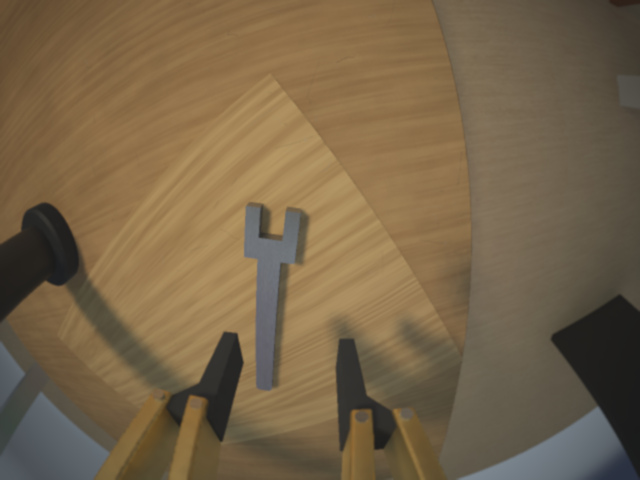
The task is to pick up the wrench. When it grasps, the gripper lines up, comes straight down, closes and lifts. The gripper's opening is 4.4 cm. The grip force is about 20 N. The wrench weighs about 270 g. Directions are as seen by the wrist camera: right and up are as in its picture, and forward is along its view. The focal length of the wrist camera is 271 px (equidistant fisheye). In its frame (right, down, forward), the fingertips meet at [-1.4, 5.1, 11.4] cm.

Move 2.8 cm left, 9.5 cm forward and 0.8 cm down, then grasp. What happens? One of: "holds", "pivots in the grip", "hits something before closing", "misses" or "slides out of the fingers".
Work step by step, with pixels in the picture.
Open fingertips: [241, 311] and [294, 314]
Their height above the table: 0.5 cm
Way in: clear.
The fingers overlap it by 0.4 cm from their tips.
Width at the pads: 1.8 cm
Once gripped, the pads press on it head-on.
Weight: about 270 g
Center of mass: [266, 312], 0.0 cm horizontally from the middle of where it's gripped
The pads can hold that.
Answer: holds
